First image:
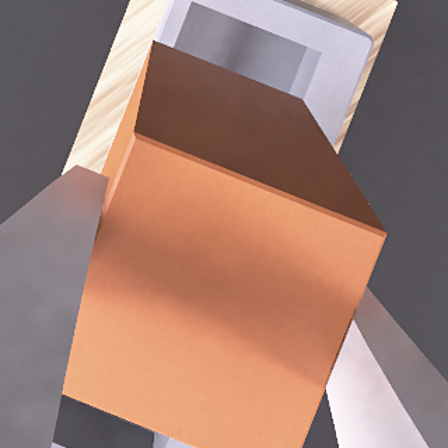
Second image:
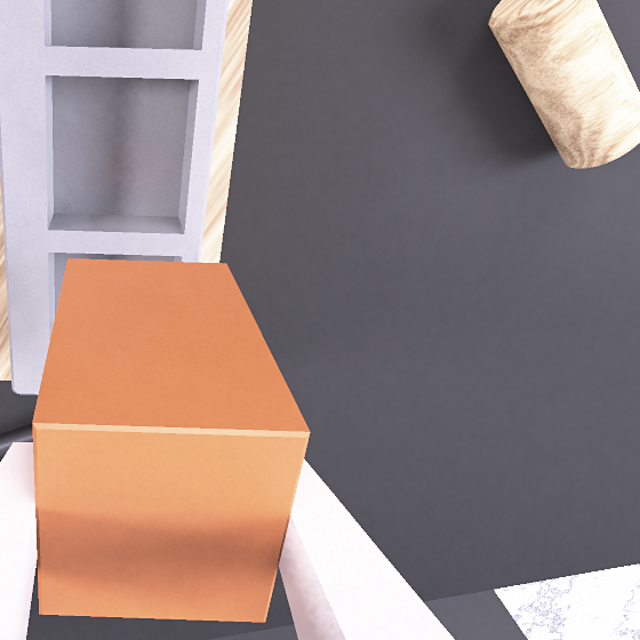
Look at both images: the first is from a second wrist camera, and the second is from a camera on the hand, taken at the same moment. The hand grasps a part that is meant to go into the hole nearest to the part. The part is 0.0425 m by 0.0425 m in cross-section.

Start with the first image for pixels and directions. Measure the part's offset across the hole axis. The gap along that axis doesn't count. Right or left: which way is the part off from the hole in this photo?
It's off to the left.

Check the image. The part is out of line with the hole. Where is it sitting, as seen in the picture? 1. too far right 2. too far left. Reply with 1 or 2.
2

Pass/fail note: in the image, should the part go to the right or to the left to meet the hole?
To the right

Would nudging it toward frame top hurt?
No

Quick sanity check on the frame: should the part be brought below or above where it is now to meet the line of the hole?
Above
